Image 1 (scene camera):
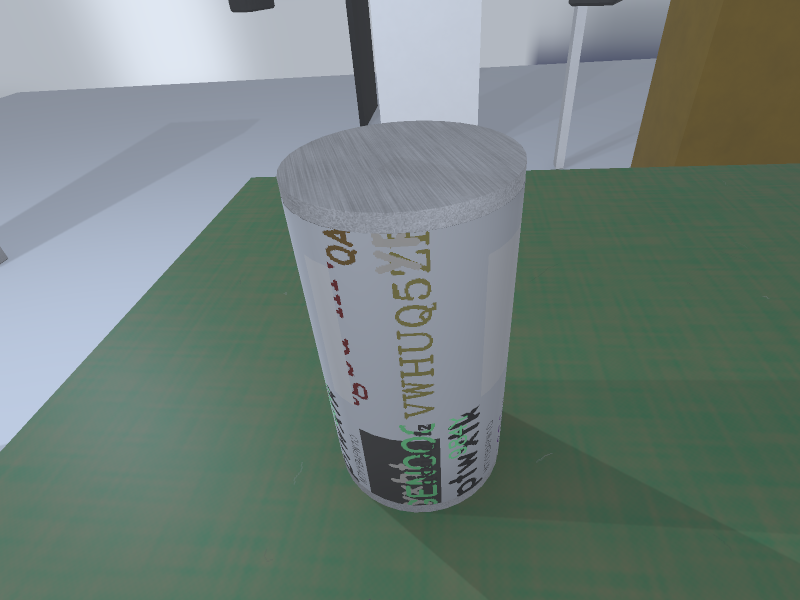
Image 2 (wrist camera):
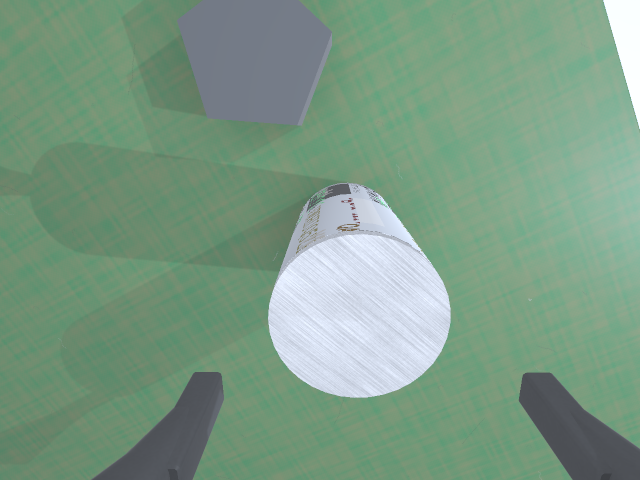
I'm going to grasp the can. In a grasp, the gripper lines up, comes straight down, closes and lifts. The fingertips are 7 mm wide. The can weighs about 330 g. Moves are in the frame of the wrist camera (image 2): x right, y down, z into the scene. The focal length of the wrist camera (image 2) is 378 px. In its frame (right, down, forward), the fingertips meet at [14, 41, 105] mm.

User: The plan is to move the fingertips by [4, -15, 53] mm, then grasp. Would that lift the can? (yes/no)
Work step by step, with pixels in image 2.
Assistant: Open fingertips: [264, 302] and [460, 301]
Their height above the table: 101 mm
Way in: clear.
The fingers overlap it by 21 mm from their tips.
Width at the pads: 65 mm
Once gripped, the pads press on it head-on.
Weight: about 330 g
Center of mass: [350, 263], 3 mm horizontally from the middle of where it's gripped
The pads can hold that.
Answer: yes
